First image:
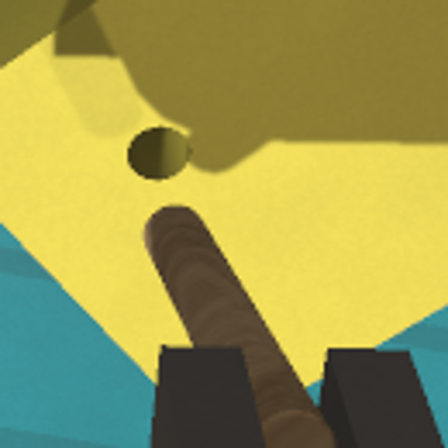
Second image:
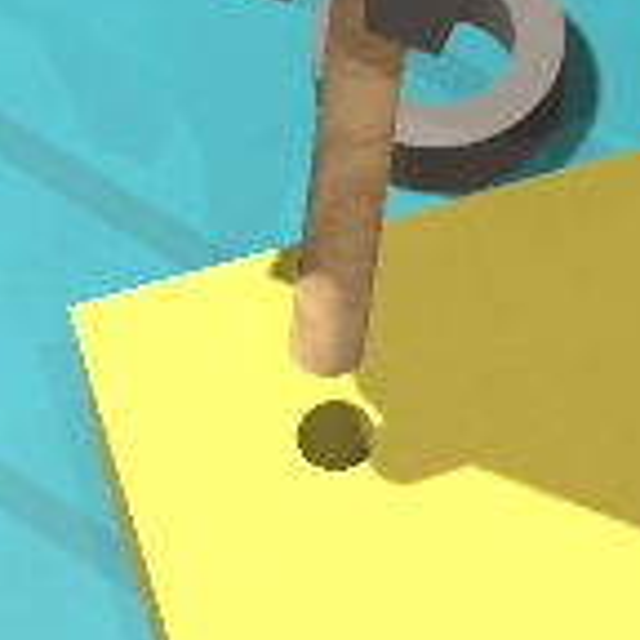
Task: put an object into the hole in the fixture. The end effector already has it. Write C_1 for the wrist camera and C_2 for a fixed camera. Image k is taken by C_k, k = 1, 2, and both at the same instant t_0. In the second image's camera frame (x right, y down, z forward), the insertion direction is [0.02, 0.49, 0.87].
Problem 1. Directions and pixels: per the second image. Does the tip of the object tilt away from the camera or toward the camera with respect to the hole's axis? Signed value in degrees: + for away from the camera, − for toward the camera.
-15
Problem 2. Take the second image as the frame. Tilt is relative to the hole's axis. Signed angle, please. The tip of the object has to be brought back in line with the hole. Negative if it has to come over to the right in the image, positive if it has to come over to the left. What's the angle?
-9°
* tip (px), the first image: x=174, y=234
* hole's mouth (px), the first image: x=158, y=153
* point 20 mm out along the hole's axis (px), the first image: x=179, y=252
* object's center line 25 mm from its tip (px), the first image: x=214, y=307
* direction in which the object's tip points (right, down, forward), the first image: [0.01, -0.24, 0.97]
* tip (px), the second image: x=325, y=352
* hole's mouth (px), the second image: x=336, y=435
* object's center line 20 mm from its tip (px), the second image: x=346, y=193
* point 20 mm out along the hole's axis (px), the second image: x=325, y=334
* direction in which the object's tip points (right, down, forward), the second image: [-0.11, 0.71, 0.69]
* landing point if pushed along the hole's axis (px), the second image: x=334, y=435
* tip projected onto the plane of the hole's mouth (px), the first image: x=157, y=153
